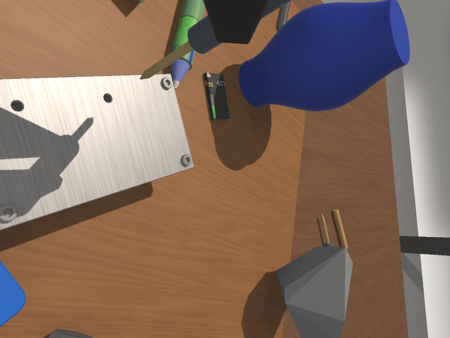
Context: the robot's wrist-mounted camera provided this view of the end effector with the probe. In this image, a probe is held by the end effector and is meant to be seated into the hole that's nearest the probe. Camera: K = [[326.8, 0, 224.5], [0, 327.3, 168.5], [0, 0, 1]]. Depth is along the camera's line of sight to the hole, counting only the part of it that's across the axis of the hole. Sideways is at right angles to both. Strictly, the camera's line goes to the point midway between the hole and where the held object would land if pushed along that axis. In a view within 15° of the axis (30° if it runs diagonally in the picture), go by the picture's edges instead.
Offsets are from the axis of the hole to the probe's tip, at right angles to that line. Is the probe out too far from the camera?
Yes

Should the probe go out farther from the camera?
No

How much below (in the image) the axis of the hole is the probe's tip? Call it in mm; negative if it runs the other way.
-0.8

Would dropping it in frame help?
Yes

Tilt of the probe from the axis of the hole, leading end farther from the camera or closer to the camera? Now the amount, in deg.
closer, 4°

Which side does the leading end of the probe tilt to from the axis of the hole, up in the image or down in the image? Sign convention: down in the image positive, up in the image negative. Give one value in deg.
4

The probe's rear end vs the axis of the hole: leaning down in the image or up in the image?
up
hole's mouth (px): (107,98)
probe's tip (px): (140,79)
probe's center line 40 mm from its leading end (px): (207,34)
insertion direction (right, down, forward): [-0.73, 0.10, 0.68]

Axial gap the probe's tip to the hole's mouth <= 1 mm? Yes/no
no
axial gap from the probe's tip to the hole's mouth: 25.7 mm
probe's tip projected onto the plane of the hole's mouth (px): (110,94)
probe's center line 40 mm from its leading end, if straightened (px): (206,44)
